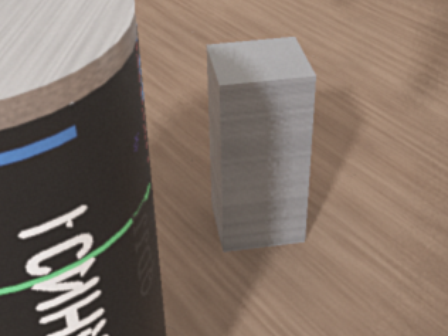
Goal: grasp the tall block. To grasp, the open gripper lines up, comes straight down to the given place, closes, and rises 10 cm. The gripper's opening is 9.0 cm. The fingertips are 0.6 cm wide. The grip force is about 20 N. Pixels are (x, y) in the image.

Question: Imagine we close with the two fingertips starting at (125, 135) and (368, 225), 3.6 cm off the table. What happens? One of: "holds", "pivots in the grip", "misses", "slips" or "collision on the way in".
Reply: slips
